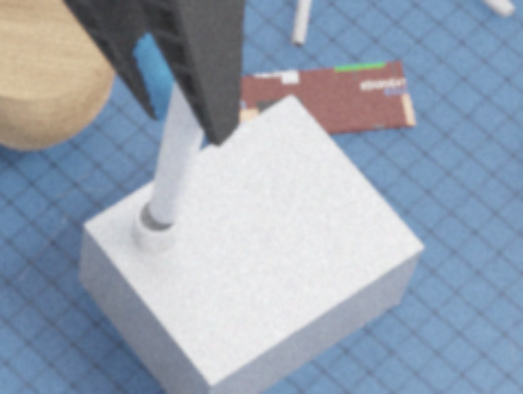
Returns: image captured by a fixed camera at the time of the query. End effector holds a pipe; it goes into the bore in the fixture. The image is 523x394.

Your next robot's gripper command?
Move the pipe 1.9 mm to the left and 3.4 mm further from the camera. Then push it straight in.

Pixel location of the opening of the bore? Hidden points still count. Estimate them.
(158, 215)

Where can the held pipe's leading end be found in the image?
(166, 207)

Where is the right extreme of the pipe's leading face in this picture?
(183, 210)

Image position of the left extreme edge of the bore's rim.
(139, 212)

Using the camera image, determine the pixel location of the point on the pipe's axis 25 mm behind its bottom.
(176, 162)

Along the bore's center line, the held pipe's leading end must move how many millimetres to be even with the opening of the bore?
11.8 mm

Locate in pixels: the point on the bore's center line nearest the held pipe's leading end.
(161, 195)

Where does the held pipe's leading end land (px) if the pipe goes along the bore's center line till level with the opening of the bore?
(163, 227)
